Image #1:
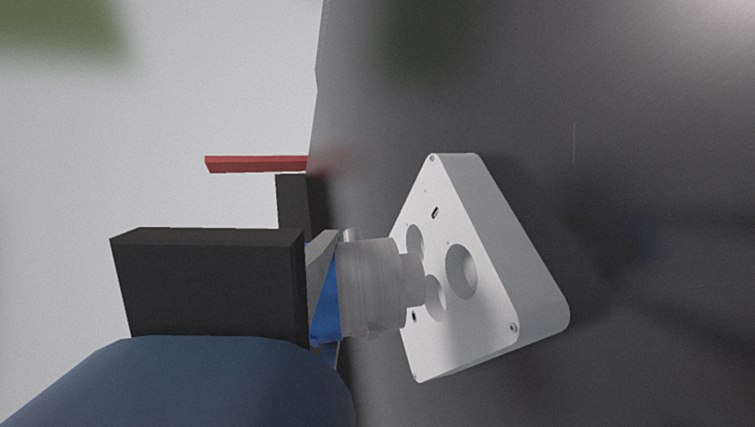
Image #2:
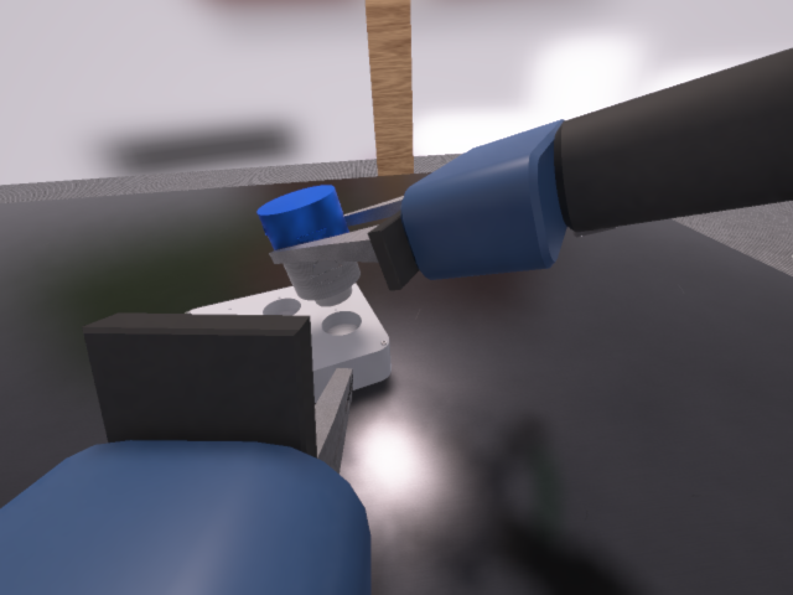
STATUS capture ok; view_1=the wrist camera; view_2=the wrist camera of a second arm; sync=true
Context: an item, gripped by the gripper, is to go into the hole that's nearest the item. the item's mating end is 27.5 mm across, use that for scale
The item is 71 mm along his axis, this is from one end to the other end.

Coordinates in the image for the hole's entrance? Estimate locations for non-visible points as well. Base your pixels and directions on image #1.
(459, 271)
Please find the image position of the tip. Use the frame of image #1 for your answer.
(418, 278)
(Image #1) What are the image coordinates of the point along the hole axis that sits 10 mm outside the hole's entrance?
(443, 273)
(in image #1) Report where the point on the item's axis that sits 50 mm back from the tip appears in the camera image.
(321, 290)
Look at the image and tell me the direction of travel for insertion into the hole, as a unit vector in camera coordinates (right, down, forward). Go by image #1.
[0.94, -0.07, 0.32]
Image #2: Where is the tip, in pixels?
(334, 296)
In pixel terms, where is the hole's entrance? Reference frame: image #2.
(341, 322)
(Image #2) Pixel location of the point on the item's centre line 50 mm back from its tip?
(308, 231)
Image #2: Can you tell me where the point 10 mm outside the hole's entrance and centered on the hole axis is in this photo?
(339, 311)
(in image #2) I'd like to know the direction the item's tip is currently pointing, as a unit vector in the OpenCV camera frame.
[0.23, 0.83, 0.51]
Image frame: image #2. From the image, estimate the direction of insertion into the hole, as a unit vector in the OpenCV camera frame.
[0.05, 0.83, 0.55]
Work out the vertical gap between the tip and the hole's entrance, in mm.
23.9 mm
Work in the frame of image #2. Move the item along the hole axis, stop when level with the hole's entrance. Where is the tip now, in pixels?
(339, 323)
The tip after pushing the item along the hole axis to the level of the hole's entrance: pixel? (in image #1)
(458, 272)
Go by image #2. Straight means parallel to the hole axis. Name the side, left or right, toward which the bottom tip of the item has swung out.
right
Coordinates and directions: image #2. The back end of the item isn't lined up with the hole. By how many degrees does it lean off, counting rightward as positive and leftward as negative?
-10°
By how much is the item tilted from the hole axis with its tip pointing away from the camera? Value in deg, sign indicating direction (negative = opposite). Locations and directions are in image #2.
-4
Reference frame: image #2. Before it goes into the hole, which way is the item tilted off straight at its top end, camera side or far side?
Far side
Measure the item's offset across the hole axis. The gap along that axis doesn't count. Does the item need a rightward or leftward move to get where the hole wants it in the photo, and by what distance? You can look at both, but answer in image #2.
Rightward, 2.0 mm
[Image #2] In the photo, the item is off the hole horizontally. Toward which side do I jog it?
The right side
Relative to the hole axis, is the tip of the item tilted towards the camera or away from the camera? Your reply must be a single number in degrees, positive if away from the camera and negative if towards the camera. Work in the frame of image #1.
-11
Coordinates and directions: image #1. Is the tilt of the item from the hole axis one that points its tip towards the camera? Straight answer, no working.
yes
